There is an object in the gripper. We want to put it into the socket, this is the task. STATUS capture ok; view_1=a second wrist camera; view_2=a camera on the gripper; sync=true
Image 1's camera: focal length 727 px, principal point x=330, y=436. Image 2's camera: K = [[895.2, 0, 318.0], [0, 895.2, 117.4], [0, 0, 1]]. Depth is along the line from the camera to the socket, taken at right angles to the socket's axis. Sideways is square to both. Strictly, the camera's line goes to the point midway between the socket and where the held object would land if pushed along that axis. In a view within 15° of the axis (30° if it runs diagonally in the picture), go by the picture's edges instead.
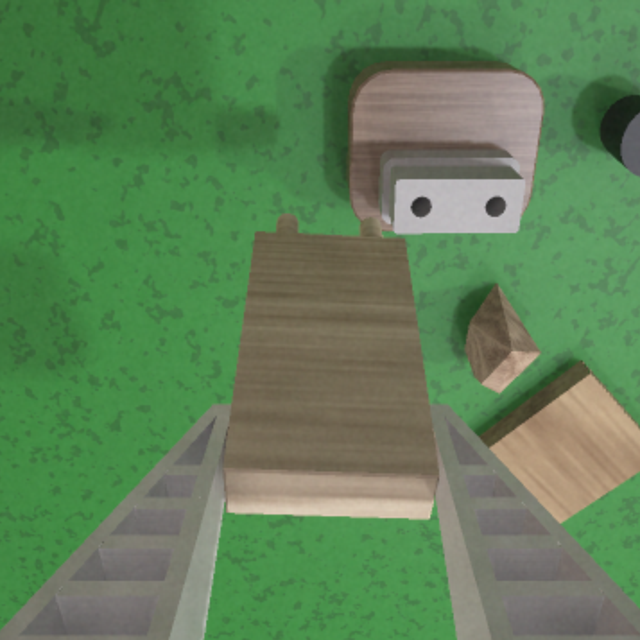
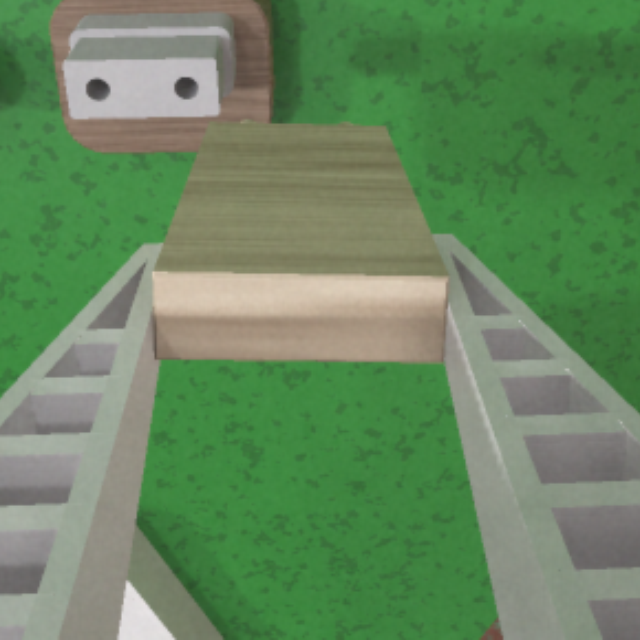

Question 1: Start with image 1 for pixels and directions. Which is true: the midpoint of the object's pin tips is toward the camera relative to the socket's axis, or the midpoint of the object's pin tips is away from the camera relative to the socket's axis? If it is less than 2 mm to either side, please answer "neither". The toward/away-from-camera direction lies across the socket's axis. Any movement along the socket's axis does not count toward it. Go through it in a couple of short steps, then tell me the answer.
Image 1: tip at x=329, y=224, socket at x=458, y=206
Image 2: tip at x=296, y=132, socket at x=142, y=88
Let g be the gap along the axis, d the offset away from image 1's camera, and s the offset to the right in image 1
s ≈ -31.1 mm
In image 1 it looks -13.3 mm out along the axis: 0.33 g + 0.92 d + 0.23 s = -13.3
In image 2 it looks -3.5 mm out along the axis: 0.43 g - 0.62 d + 0.66 s = -3.5
Solving: g = 19.7 mm, d = -13.8 mm
Final answer: toward
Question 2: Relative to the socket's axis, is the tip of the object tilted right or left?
right
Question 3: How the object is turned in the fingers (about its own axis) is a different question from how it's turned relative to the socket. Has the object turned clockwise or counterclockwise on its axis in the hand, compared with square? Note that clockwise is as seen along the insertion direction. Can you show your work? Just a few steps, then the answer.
Across its tip, its midline runs from x=277, y=221 to x=380, y=226
Square in the fingers, that would run from x=277, y=224 to x=381, y=224
So it's rolled about 3° clockwise
Final answer: clockwise
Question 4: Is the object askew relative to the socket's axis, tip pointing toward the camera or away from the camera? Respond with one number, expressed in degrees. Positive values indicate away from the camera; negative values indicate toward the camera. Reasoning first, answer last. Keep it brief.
Tip at x=329, y=224
50 mm back along its center line: x=329, y=358
If it were straight, that would be at x=334, y=309
The difference has a component of 46.6 px away from the camera
At about 5.07 px/mm, that's 46.6 / 5.07 = 9.2 mm
Its tail end leans asin(9.2 / 50) = 11° that way, so its tip points toward the camera
Final answer: -11
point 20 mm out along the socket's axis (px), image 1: x=472, y=230
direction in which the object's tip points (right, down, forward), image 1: [0.00, -0.71, 0.71]
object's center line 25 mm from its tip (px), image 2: x=297, y=167
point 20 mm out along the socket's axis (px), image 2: x=125, y=128
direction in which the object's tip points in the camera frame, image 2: [-0.03, -0.23, 0.97]
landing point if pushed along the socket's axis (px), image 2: x=297, y=93
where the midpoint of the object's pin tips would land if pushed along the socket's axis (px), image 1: x=327, y=200
